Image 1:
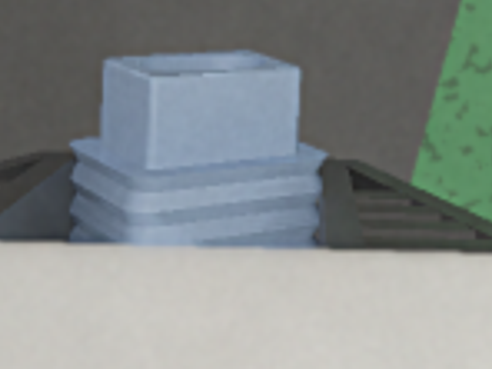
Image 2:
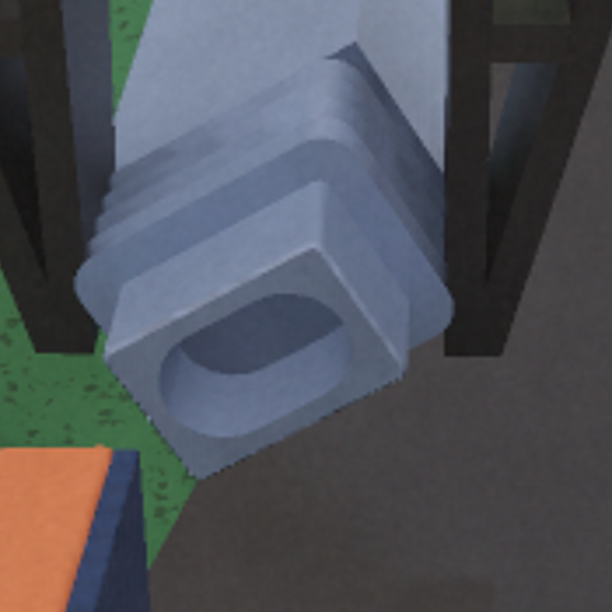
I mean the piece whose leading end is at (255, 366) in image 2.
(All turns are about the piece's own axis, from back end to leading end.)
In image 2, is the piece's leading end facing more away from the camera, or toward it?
Toward
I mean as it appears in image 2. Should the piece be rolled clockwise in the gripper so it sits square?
Yes
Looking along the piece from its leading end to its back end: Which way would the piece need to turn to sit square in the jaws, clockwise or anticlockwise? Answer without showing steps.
Clockwise
